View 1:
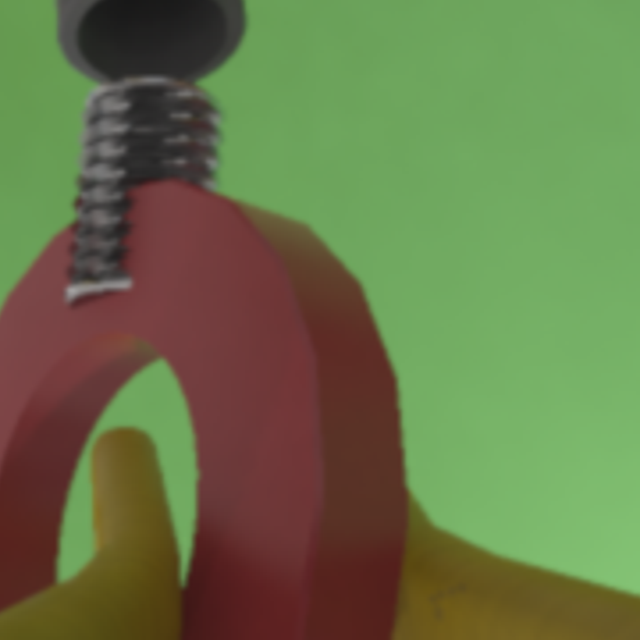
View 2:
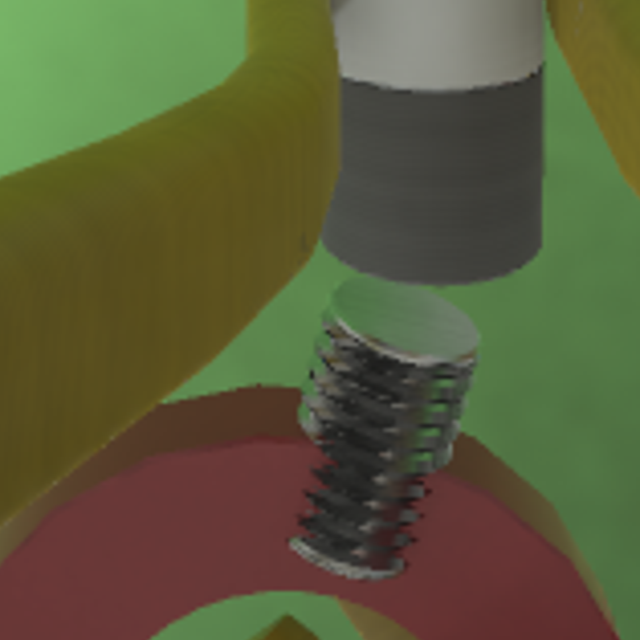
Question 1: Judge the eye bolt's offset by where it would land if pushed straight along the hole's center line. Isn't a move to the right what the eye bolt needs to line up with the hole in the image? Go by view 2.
Yes
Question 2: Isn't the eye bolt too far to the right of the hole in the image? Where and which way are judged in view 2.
No
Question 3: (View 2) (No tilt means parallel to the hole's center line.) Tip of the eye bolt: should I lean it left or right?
Left.
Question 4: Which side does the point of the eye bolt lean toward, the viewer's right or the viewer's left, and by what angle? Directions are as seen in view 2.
The viewer's right, 16°
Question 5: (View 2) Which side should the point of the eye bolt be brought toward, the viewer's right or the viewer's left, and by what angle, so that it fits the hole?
The viewer's left, 16°
